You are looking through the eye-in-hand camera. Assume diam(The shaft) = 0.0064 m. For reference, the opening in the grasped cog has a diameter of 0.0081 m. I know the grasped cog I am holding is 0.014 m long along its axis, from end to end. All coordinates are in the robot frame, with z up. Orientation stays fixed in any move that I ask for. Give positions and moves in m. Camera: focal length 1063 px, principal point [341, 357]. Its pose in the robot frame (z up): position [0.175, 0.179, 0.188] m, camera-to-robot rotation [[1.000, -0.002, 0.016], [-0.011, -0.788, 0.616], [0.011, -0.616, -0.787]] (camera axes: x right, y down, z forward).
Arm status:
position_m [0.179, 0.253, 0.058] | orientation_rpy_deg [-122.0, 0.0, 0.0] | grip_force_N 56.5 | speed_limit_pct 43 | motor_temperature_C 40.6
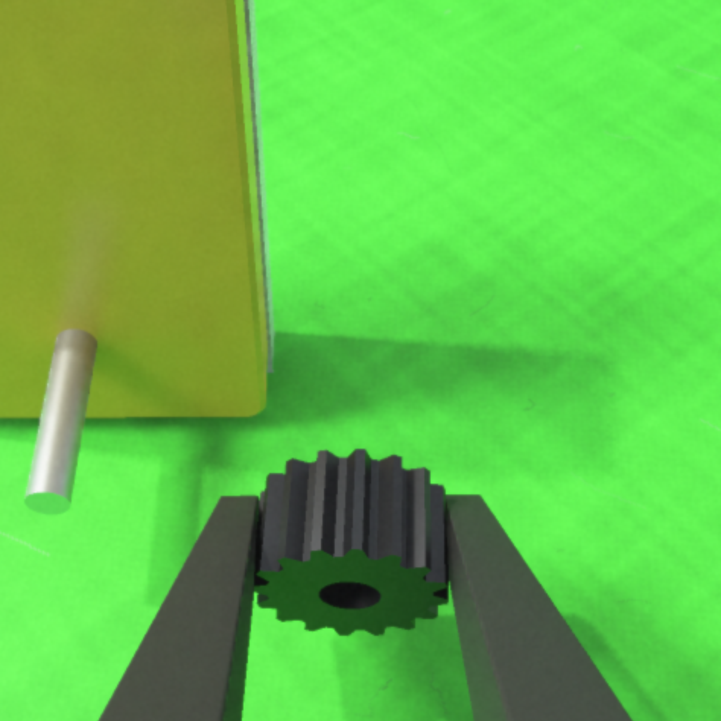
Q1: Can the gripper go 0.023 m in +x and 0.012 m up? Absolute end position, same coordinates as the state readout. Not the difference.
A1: [0.202, 0.253, 0.070]

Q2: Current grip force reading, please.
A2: 56.5 N

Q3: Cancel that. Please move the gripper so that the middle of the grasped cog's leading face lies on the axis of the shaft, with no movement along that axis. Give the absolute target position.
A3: [0.136, 0.253, 0.053]
